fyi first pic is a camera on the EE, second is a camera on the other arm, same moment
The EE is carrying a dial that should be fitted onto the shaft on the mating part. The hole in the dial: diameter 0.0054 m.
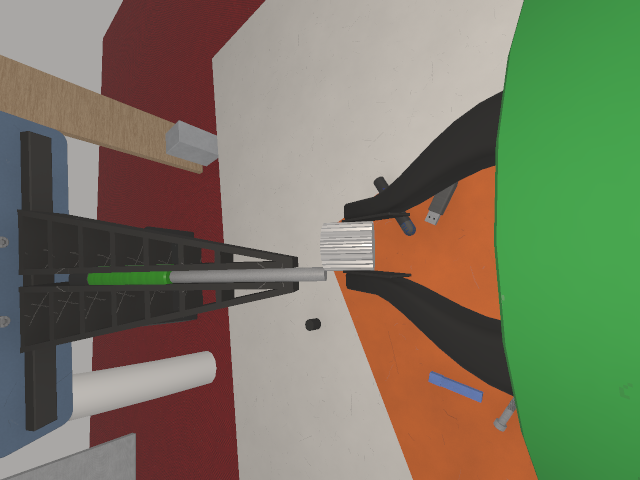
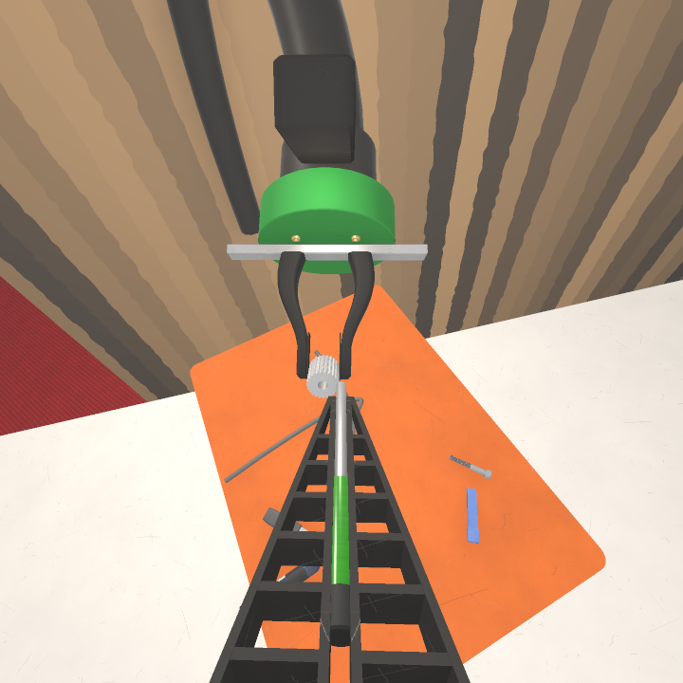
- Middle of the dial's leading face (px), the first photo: [325, 246]
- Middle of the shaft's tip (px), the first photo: [325, 274]
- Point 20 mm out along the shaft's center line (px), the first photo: [382, 273]
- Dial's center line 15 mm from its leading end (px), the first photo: [367, 245]
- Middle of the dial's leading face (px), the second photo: [322, 385]
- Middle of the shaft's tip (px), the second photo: [341, 385]
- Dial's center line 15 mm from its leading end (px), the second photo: [324, 369]
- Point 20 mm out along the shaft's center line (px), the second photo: [341, 365]
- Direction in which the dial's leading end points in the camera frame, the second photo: [-0.04, 0.48, -0.88]
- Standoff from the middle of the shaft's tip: 0.3 mm
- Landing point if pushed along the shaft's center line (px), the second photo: [322, 385]
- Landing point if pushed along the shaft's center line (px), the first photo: [324, 246]
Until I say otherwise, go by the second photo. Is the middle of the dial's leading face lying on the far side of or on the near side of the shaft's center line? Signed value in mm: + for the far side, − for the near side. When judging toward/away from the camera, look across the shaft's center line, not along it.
0.6
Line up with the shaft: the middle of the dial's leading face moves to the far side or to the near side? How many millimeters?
Near side, 0.6 mm
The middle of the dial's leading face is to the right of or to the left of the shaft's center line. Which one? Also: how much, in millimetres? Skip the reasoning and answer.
Left, 9.7 mm
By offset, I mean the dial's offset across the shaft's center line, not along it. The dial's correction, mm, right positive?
9.7 mm
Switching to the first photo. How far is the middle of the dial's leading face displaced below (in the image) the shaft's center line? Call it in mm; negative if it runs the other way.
-9.8
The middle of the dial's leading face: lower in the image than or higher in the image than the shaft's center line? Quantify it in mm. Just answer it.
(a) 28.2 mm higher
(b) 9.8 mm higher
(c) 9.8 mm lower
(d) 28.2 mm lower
b
